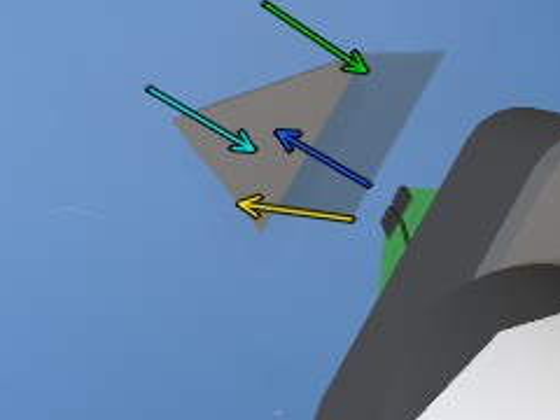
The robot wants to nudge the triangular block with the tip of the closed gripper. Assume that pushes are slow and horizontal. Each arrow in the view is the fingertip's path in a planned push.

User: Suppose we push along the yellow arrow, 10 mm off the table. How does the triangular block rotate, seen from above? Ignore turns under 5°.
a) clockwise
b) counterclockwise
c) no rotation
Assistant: a
